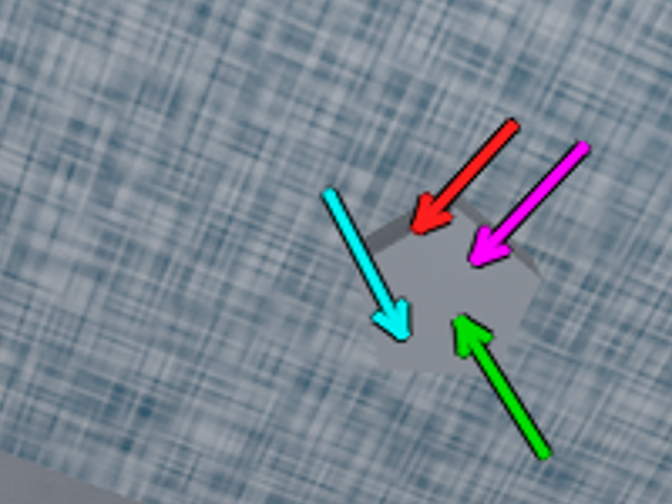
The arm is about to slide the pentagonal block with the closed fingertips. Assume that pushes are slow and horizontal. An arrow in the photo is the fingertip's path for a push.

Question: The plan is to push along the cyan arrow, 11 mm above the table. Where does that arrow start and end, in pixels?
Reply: From (329, 193) to (402, 334)

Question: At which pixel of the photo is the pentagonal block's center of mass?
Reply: (442, 289)

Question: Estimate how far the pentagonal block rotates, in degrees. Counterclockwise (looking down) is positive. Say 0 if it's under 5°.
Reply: 43
